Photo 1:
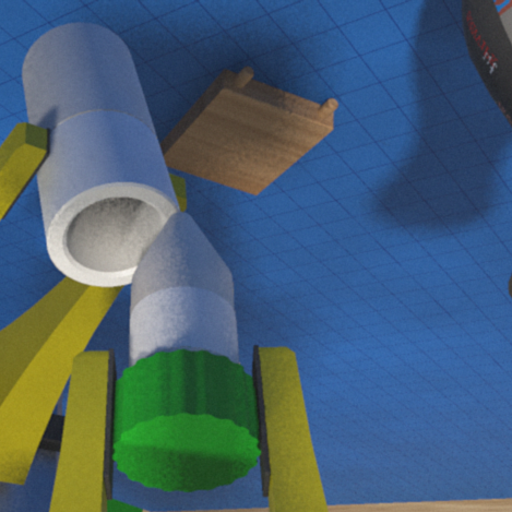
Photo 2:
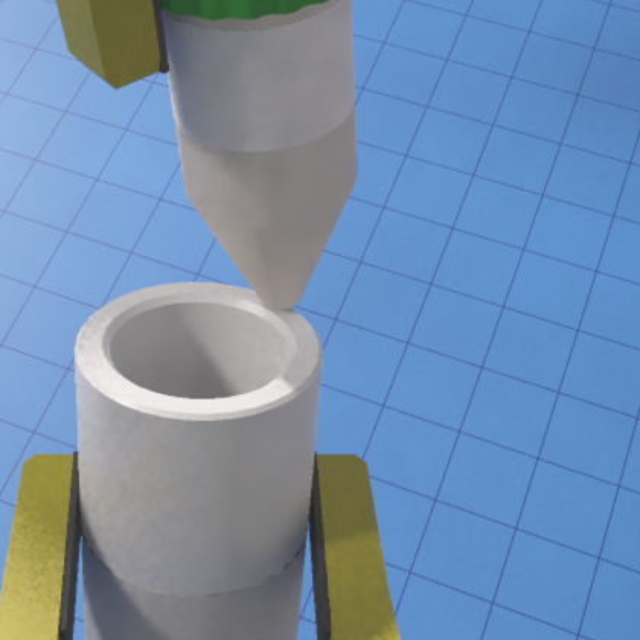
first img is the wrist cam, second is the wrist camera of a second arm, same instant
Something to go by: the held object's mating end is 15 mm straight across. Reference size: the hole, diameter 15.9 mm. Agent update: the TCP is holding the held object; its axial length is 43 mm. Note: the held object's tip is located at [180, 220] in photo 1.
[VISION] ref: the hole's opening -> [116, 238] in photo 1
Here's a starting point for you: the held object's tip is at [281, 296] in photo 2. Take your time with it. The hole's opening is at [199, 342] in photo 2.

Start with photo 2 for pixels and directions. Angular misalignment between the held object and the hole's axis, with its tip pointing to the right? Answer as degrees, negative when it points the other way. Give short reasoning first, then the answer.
Tip at [281, 296]
20 mm back along its center line: [264, 110]
If it were straight, that would be at [294, 94]
The difference has a component of 30.2 px to the left
At about 11.95 px/mm, that's 30.2 / 11.95 = 2.5 mm
Its back end leans asin(2.5 / 20) = 7° that way, so its tip points to the right
Final answer: 7
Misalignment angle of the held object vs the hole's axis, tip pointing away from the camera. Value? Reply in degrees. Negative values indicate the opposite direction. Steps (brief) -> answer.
If it were straight, the held object would be seen about 59° from end-on
It's seen about 51° from end-on
Its back end leans 59 - 51 = 8° nearer to the camera, so its tip points further from the camera
Final answer: 8
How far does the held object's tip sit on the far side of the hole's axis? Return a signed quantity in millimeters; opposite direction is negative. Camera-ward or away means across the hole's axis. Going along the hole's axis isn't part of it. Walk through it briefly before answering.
Photo 2: tip at [281, 296], hole at [199, 342]
Photo 1: tip at [180, 220], hole at [116, 238]
Let g be the gap along the axis, d the offset away from photo 2's camera, and s the offset to the right in photo 2
s ≈ 7.2 mm
In photo 2 it looks 4.5 mm out along the axis: 0.84 g + 0.55 d - 0.02 s = 4.5
In photo 1 it looks -0.5 mm out along the axis: 0.68 g - 0.56 d + 0.48 s = -0.5
Solving: g = 0.5 mm, d = 7.7 mm
Final answer: 7.7
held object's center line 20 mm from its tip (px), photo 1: [182, 317]
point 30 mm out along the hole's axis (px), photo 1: [150, 384]
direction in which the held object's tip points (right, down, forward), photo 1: [0.00, -0.73, 0.68]
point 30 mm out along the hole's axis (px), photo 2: [208, 10]
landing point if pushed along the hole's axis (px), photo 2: [280, 301]
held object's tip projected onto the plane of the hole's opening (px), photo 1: [179, 218]
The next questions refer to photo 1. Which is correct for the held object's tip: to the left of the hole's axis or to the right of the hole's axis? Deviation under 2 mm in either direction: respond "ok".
right
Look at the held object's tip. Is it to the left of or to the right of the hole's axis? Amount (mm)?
10.5 mm right
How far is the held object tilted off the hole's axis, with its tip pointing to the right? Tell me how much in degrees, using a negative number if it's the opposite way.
11
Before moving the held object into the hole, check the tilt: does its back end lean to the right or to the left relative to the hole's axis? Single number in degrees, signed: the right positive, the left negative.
-11
